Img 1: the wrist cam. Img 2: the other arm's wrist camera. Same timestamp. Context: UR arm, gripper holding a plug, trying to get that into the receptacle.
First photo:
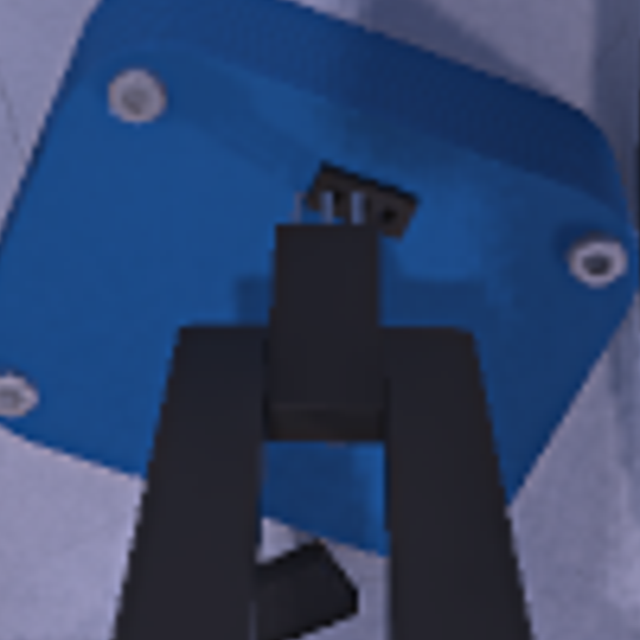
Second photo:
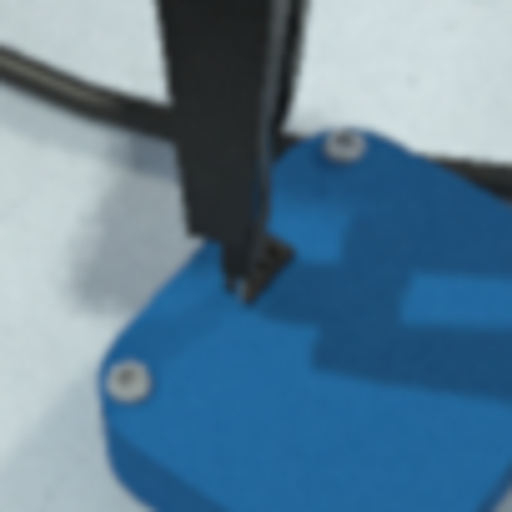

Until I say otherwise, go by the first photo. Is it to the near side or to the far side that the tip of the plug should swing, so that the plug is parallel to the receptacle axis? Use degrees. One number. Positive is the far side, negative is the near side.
0
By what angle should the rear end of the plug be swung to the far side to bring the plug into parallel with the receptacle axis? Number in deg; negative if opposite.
0
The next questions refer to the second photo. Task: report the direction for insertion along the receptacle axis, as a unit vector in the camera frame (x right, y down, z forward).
[0.00, 0.58, 0.82]
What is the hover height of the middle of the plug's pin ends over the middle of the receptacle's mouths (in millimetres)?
0 mm
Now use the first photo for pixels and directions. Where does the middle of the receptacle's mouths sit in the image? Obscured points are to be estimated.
(361, 206)
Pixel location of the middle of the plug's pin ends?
(327, 195)
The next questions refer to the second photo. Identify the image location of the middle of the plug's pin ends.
(244, 282)
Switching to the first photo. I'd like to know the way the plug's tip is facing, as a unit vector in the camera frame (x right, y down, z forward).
[0.02, -0.42, 0.91]
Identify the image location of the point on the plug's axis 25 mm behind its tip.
(325, 388)
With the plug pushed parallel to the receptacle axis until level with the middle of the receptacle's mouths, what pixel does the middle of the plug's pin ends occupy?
(327, 194)
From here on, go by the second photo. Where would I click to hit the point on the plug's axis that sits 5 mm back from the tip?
(245, 258)
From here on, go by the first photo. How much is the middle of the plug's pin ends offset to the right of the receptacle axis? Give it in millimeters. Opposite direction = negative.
-3
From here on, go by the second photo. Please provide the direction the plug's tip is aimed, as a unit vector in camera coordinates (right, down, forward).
[0.00, 0.58, 0.82]
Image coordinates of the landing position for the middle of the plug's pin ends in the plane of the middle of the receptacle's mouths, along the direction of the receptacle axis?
(244, 283)
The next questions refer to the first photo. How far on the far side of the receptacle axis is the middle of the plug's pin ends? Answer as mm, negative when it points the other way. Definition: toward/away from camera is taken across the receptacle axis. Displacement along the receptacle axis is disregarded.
-1
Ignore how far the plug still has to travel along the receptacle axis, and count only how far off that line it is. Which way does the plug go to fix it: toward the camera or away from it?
Away from the camera, 1 mm.
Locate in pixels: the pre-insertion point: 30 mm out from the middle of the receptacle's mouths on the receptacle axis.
(366, 446)
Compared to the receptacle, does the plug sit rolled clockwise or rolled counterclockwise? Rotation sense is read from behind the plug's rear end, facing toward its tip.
Counterclockwise
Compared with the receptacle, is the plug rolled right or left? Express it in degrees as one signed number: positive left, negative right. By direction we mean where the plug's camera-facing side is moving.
22
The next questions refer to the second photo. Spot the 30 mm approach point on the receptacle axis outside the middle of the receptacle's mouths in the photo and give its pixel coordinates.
(267, 100)
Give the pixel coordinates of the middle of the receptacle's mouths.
(260, 265)
